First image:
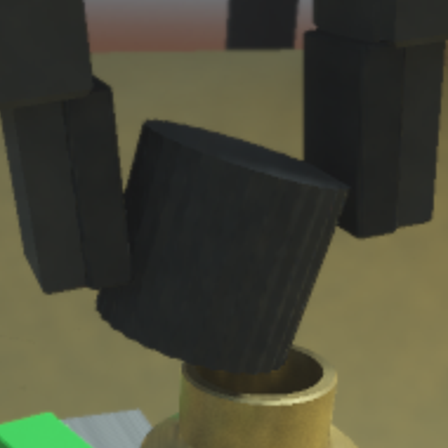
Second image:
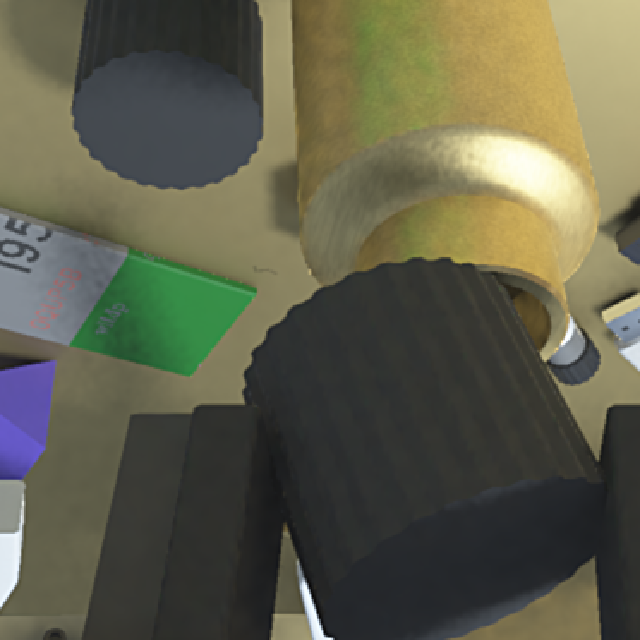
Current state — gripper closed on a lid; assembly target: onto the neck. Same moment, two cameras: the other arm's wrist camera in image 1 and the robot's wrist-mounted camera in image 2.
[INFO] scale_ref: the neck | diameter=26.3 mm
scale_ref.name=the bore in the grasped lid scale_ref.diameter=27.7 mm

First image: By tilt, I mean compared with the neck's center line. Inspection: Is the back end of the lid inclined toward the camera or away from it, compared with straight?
The back end is inclined 5° away from the camera.
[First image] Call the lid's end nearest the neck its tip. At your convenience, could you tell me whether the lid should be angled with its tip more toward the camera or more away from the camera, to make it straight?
Away
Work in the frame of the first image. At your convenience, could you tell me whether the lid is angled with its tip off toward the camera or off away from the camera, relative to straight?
Toward
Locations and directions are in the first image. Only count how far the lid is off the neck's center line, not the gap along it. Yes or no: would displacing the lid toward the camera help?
Yes
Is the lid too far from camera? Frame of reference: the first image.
Yes
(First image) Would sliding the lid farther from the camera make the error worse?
Yes
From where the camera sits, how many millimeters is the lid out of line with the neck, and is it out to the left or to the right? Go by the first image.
12 mm, to the left
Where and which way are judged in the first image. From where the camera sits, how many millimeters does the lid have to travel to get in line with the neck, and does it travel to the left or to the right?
12 mm, to the right
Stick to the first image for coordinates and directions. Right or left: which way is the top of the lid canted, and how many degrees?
Right, 14 degrees
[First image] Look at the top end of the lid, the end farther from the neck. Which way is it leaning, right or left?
Right
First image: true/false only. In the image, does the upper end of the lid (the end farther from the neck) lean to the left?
false
